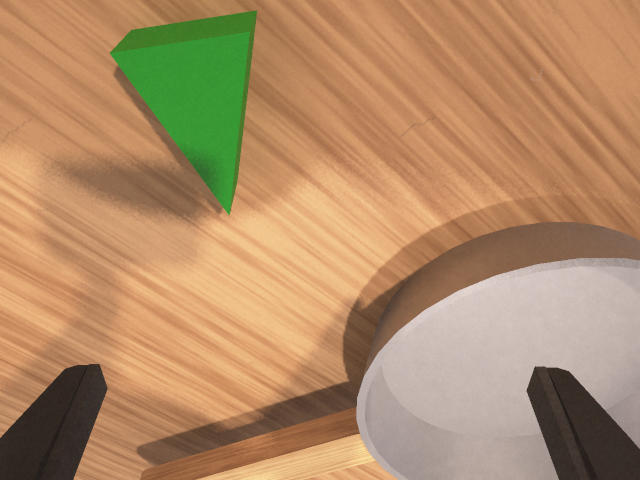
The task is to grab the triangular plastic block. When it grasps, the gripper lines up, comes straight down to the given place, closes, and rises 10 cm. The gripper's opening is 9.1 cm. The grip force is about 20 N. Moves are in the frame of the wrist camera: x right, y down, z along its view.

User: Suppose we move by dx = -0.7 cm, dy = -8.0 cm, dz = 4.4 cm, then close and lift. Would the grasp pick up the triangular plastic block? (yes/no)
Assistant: no

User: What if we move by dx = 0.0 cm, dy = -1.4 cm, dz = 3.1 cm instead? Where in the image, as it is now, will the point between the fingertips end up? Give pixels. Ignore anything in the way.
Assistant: (317, 296)

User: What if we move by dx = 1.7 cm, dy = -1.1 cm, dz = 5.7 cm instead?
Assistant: (373, 298)

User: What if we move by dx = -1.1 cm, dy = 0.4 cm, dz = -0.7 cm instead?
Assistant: (260, 403)

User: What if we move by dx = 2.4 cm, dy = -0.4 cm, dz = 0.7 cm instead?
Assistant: (424, 352)
